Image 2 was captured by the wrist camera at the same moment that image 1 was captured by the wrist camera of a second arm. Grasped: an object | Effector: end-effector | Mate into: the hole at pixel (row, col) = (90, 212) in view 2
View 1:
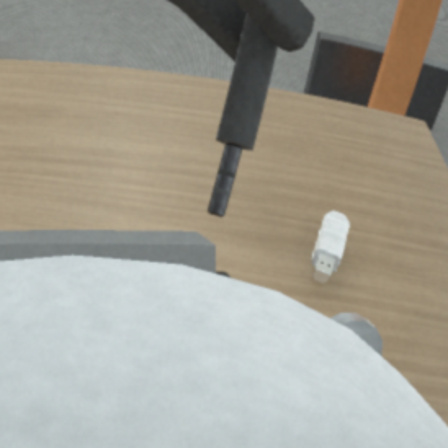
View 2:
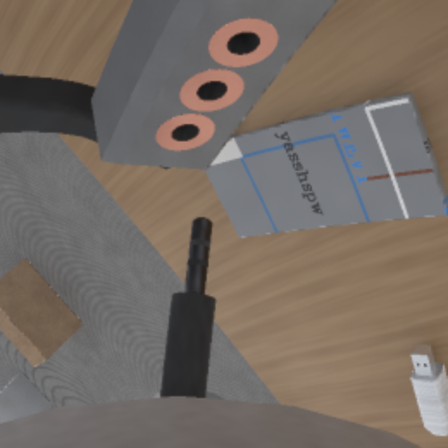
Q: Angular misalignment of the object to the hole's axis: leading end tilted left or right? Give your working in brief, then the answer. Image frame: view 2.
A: Leading end at (202, 219)
20 mm back along its center line: (189, 333)
If it were straight, that would be at (228, 327)
The difference has a component of 39.4 px left
At about 6.17 px/mm, that's 39.4 / 6.17 = 6.4 mm
Its rear end leans asin(6.4 / 20) = 19° that way, so its leading end points right
=> right

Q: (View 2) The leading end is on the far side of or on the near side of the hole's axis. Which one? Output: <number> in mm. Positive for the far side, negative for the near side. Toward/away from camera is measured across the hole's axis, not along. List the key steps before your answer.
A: View 2: leading end at (202, 219), hole at (212, 90)
View 1: leading end at (215, 215), hole at (78, 235)
Let g be the gap along the axis, d the offset away from view 2's camera, and s the offset to the right in view 2
s ≈ -6.3 mm
In view 2 it looks 20.9 mm out along the axis: 0.76 g + 0.65 d + 0.03 s = 20.9
In view 1 it looks 4.1 mm out along the axis: 0.99 g - 0.07 d - 0.11 s = 4.1
Solving: g = 5.3 mm, d = 26.3 mm
=> 26.3

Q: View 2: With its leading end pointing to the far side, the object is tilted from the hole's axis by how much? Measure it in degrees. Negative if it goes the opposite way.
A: -6

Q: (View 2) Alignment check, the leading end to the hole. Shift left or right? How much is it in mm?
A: 6.3 mm right
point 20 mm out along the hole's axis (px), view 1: (78, 122)
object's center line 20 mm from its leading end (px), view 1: (242, 114)
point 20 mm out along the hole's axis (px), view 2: (247, 211)
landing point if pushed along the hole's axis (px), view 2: (196, 194)
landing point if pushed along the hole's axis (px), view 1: (215, 243)
